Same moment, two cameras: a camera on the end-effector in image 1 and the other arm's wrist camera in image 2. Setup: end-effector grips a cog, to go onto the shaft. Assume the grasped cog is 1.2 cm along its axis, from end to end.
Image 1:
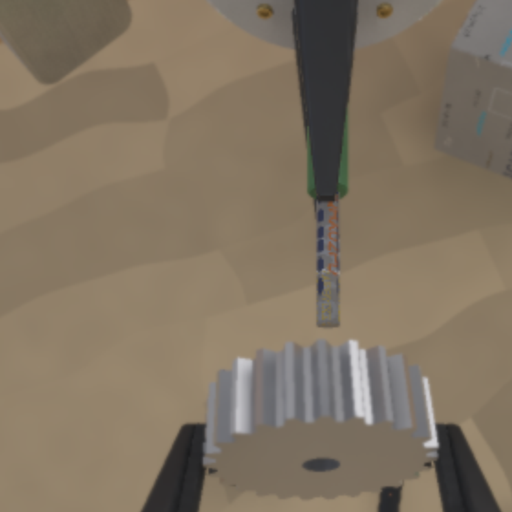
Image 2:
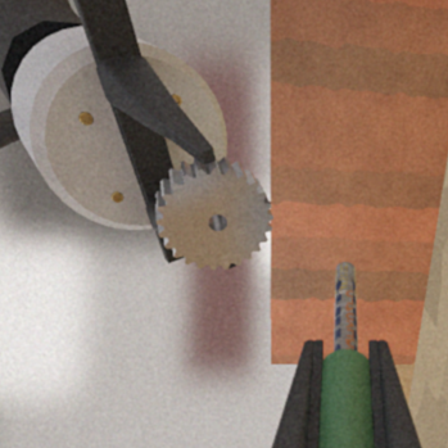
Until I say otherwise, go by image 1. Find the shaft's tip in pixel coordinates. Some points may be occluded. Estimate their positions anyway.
(328, 325)

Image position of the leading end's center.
(318, 397)

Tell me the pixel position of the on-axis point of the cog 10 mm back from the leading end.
(320, 454)

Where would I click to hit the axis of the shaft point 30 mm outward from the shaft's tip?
(328, 450)

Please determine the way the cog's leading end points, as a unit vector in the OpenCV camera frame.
[-0.04, -0.85, 0.52]

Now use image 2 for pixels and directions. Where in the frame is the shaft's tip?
(345, 269)

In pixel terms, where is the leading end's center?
(217, 223)

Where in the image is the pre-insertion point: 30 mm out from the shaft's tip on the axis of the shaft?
(345, 216)

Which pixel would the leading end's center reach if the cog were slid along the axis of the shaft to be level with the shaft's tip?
(200, 262)

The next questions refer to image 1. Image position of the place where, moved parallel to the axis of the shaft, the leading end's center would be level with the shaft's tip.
(318, 274)

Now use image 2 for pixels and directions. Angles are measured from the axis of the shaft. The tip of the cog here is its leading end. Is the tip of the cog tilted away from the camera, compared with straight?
No

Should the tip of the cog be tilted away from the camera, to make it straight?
Yes

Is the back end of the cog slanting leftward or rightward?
It slants leftward.

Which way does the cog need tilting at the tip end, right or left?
Left

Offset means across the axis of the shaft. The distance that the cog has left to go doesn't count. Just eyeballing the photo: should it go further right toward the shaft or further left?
It should go further right.

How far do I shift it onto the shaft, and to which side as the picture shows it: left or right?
41 mm to the right

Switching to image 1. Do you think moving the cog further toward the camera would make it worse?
Yes

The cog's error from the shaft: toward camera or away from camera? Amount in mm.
Toward camera, 42 mm.
